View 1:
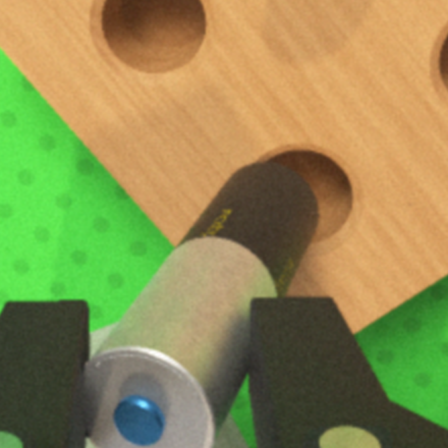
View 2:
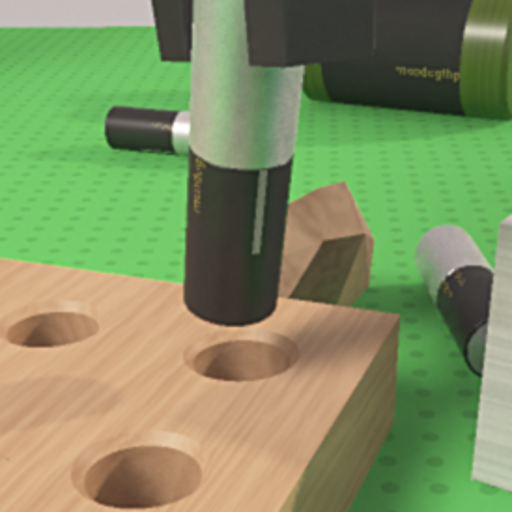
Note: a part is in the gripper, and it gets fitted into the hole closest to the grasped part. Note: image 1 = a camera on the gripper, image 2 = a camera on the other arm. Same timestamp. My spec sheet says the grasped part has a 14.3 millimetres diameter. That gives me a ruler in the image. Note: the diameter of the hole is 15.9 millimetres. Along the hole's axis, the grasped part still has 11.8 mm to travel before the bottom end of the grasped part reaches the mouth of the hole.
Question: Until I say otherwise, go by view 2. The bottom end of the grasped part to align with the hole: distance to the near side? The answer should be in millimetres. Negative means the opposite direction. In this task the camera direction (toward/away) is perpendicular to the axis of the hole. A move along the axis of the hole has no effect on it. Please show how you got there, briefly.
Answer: View 2: leading end at (230, 301), hole at (241, 353)
View 1: leading end at (269, 208), hole at (300, 201)
Let g be the gap along the axis, d the offset away from view 2's camera, and s the offset to the right in view 2
s ≈ -1.4 mm
In view 2 it looks 7.9 mm out along the axis: 0.89 g + 0.46 d = 7.9
In view 1 it looks -4.3 mm across the axis (right is positive): 0.89 d - 0.46 s = -4.3
Solving: g = 11.7 mm, d = -5.6 mm
Answer: -5.6

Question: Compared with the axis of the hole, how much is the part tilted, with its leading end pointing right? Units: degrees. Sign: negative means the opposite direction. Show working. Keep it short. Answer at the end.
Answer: Leading end at (230, 301)
30 mm back along its center line: (244, 111)
If it were straight, that would be at (222, 97)
The difference has a component of 20.9 px right
At about 7.5 px/mm, that's 20.9 / 7.5 = 2.8 mm
Its tail end leans asin(2.8 / 30) = 5° that way, so its leading end points left
Answer: -5

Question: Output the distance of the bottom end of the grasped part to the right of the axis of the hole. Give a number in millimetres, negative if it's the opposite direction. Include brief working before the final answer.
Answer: Leading end at (230, 301), hole at (241, 353)
Gap along the axis ≈ 11.8 mm
Pushed straight in, it lands at (232, 370)
Its miss has a component of 9.1 px left
Scale that way ≈ 6.27 px/mm
Offset = 9.1 / 6.27 = 1.5 mm
Answer: -1.5

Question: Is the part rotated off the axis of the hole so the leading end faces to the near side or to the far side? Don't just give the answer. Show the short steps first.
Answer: If it were straight, the part would be seen about 66° from end-on
It's seen about 56° from end-on
Its tail end leans 66 - 56 = 10° to the near side, so its leading end points to the far side
Answer: Far side
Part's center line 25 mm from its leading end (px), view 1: (218, 291)
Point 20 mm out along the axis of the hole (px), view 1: (299, 261)
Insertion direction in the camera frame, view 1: [0.13, -0.29, 0.95]
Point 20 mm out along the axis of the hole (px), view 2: (237, 235)
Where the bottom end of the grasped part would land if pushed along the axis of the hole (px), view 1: (272, 176)

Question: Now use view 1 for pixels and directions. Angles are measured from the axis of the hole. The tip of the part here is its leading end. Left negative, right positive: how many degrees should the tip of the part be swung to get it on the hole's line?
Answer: -11°

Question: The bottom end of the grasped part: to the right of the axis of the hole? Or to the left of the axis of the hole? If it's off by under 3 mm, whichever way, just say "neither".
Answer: Left

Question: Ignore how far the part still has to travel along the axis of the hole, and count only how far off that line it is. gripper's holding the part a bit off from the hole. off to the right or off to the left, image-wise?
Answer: to the left
